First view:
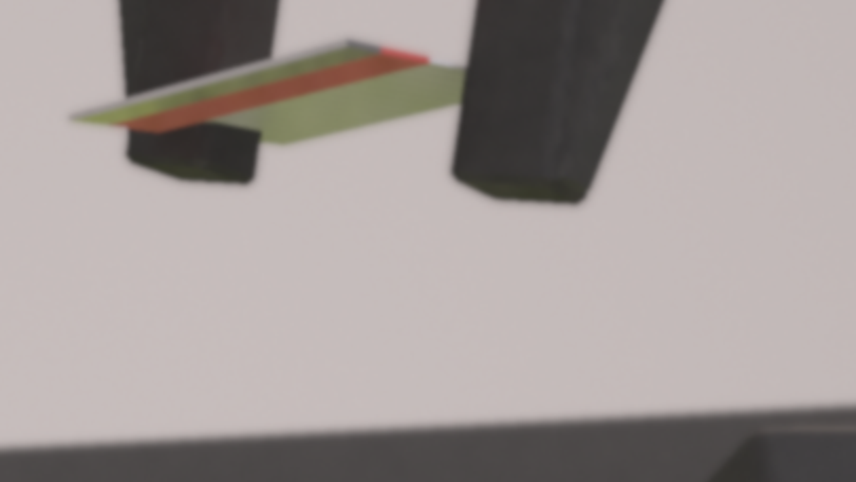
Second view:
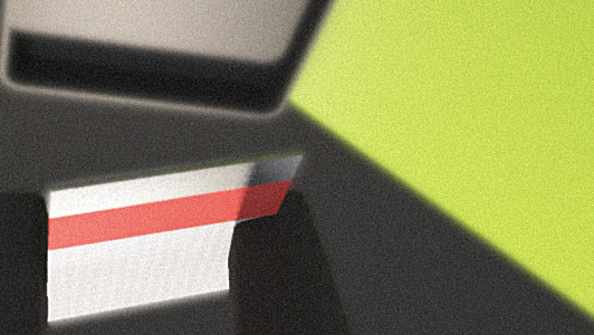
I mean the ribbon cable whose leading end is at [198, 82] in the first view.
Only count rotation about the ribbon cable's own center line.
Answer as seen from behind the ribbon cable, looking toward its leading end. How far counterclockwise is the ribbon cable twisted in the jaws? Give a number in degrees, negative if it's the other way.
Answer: -13
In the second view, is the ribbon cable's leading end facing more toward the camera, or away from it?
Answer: Toward
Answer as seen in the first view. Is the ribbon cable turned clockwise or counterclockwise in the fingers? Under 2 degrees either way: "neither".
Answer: Counterclockwise
